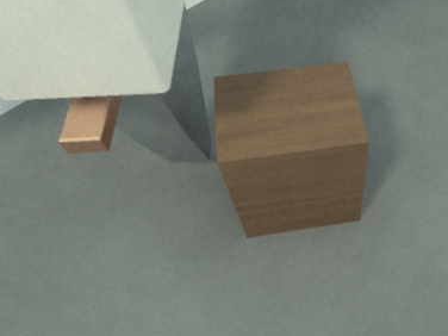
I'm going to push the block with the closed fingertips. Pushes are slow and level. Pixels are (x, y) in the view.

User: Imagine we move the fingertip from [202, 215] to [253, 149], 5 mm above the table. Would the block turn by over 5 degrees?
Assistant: Yes
